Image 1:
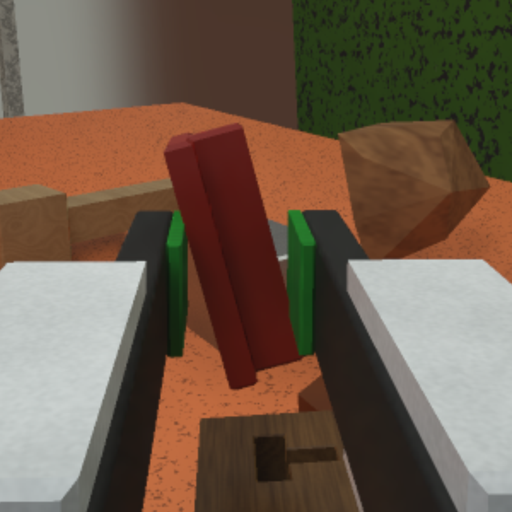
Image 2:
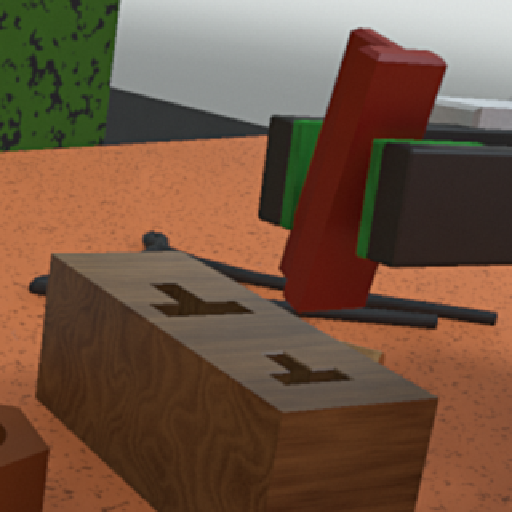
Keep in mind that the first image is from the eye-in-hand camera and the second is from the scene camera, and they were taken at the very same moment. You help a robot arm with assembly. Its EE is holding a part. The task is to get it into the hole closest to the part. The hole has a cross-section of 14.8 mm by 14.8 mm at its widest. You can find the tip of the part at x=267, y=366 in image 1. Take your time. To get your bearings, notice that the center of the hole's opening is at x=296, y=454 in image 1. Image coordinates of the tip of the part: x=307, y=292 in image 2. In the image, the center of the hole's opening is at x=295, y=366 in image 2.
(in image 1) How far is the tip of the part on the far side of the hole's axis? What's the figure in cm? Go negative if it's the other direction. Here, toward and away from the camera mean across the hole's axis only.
0.35

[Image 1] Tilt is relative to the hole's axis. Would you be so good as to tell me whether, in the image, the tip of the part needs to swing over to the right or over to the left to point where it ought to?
It needs to swing 12° over to the left.

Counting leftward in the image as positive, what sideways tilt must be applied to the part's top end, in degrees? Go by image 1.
-12°

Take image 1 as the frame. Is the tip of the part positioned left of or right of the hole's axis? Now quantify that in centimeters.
Left, 0.44 cm

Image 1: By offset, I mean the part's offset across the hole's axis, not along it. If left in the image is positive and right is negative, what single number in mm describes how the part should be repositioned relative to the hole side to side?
-4.4 mm

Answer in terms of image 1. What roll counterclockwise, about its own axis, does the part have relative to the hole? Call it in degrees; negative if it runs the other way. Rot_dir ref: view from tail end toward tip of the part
1

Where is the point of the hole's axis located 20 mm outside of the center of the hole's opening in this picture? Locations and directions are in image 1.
x=291, y=350

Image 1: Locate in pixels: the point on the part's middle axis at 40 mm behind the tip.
x=210, y=159

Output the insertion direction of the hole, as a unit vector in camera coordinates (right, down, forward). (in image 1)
[0.06, 0.99, 0.14]

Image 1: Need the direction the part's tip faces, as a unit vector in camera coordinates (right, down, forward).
[0.26, 0.96, 0.13]

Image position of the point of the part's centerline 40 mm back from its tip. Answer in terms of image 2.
x=378, y=72

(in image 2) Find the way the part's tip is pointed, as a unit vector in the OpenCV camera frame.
[-0.22, 0.86, 0.47]

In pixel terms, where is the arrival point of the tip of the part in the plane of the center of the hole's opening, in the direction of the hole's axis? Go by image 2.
x=292, y=376

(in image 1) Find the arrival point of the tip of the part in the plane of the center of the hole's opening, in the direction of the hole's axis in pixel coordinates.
x=271, y=445

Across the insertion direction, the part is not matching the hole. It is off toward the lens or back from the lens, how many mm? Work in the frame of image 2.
Toward the lens, 5.7 mm.

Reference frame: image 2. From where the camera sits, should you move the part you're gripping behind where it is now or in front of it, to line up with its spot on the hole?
Behind
